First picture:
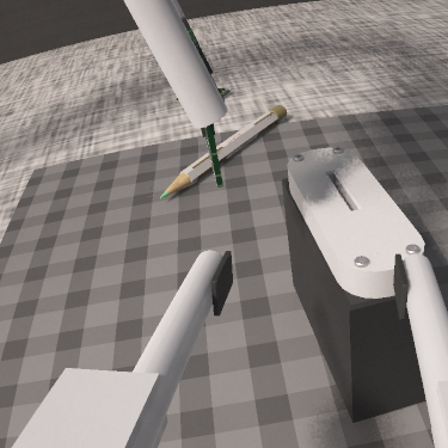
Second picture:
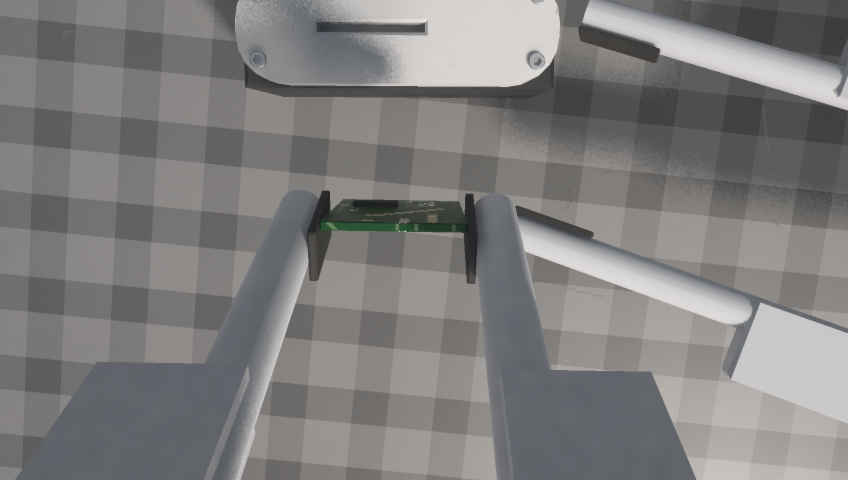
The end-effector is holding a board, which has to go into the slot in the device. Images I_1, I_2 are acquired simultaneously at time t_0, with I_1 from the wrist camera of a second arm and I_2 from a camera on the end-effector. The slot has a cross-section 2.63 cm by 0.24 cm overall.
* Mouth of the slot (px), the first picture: (342, 189)
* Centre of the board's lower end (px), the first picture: (215, 167)
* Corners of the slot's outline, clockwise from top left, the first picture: (327, 172), (333, 171), (359, 208), (352, 209)
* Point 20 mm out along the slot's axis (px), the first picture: (340, 135)
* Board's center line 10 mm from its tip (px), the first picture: (209, 136)
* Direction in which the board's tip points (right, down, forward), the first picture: [0.05, 0.76, 0.65]
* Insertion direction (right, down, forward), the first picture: [0.04, 0.76, 0.64]
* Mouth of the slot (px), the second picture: (370, 26)
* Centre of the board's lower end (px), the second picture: (401, 203)
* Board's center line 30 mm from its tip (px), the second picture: (395, 220)
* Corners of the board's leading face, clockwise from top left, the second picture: (343, 198), (458, 201), (458, 208), (343, 206)
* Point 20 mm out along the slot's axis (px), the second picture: (363, 14)
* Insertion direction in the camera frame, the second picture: [-0.01, -0.14, 0.99]
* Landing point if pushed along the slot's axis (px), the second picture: (404, 195)
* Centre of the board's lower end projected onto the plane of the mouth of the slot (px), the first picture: (225, 227)

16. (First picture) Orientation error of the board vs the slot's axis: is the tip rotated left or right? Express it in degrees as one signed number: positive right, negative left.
+1

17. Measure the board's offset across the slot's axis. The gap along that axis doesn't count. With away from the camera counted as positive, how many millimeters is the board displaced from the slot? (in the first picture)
-15.6 mm

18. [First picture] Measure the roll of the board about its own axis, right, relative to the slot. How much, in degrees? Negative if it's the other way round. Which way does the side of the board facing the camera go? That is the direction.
-1

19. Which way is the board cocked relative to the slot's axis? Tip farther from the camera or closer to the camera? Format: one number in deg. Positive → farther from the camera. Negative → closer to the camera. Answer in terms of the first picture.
0

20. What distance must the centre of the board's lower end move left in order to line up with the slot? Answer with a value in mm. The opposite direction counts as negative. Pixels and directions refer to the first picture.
-38.6

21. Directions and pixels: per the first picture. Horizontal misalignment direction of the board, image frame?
left
